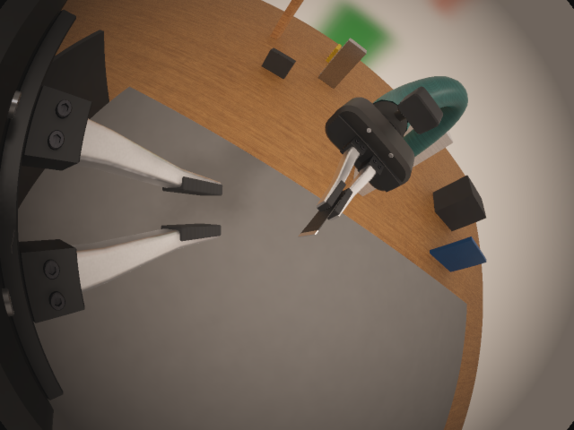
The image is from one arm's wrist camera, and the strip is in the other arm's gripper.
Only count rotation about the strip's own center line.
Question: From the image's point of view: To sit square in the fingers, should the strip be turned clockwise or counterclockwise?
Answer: Counterclockwise

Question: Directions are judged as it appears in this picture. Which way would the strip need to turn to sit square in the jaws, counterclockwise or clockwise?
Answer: Counterclockwise

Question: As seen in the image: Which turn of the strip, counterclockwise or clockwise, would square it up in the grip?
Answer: Counterclockwise

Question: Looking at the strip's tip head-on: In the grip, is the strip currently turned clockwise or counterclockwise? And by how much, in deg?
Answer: Clockwise, 12.7°
